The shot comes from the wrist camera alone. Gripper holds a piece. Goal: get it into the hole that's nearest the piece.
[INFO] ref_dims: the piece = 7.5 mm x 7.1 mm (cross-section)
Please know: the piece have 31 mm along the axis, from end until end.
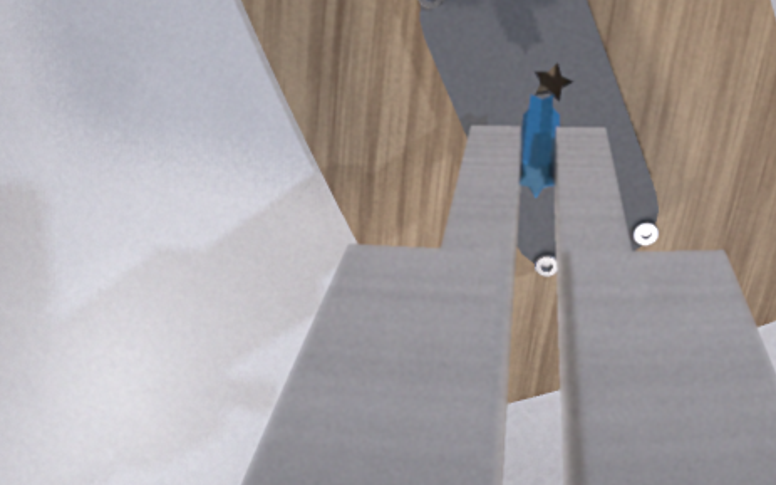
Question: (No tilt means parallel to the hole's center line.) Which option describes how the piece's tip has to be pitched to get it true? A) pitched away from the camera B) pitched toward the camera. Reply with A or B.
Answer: A
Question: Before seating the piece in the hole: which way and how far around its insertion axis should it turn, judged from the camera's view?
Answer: counterclockwise 22°
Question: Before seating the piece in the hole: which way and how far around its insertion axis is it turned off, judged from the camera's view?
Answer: clockwise 22°
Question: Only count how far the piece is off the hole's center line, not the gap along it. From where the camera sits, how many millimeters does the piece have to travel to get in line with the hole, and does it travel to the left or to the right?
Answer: 2.1 mm, to the right
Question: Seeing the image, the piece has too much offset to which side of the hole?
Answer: The left
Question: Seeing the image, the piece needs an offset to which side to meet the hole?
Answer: The right
